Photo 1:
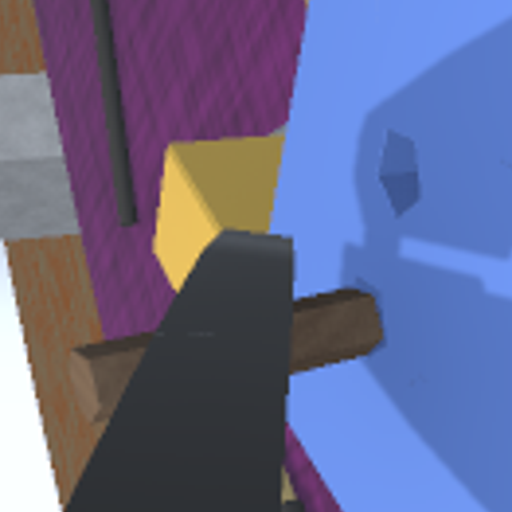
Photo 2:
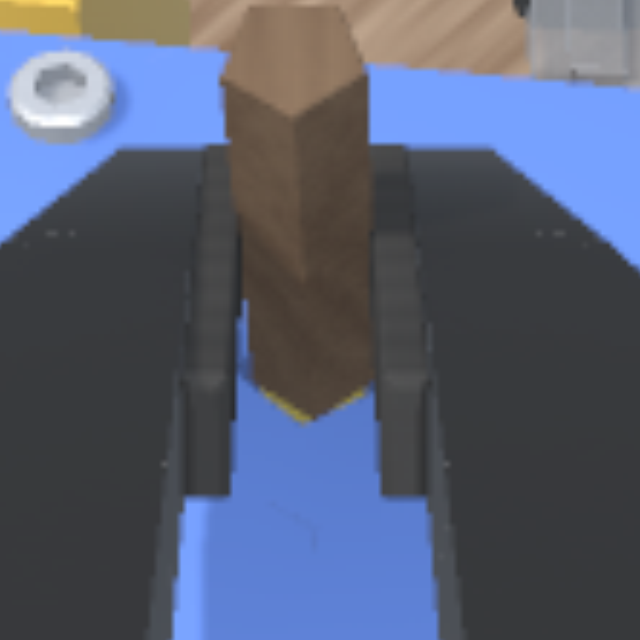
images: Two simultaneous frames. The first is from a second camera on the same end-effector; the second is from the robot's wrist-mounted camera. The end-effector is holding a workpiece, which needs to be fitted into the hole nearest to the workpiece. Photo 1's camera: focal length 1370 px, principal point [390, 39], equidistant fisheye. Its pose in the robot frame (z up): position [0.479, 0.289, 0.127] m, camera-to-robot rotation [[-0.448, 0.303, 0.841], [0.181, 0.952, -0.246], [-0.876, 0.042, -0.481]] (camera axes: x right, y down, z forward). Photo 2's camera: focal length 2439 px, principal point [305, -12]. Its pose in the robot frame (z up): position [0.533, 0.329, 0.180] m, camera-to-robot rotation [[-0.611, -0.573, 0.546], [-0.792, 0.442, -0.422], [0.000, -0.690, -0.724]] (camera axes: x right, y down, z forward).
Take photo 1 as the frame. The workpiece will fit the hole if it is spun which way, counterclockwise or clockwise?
clockwise
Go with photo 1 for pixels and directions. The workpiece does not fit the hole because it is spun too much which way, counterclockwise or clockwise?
counterclockwise
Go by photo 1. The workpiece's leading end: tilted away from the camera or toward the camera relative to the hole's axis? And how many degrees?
away, 3.0°
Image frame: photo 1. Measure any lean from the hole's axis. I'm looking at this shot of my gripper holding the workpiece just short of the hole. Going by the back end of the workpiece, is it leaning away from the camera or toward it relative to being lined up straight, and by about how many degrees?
Toward the camera, 3.0°
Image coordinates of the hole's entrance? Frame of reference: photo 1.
[365, 317]
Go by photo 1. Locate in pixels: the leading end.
[364, 319]
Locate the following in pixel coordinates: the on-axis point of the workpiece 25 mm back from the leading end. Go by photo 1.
[116, 378]
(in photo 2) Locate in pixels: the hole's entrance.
[311, 360]
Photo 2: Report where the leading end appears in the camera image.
[314, 364]
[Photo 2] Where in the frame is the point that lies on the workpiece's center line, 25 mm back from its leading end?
[296, 93]
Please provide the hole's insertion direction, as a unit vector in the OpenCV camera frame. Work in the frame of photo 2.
[0.00, 0.69, 0.72]
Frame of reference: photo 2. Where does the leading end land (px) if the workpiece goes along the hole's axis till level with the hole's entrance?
[314, 368]
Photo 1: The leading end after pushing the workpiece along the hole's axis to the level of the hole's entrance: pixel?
[368, 318]
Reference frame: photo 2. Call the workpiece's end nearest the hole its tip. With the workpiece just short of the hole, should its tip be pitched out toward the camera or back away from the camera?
Out toward the camera
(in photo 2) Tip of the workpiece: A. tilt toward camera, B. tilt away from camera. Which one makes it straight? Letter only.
A
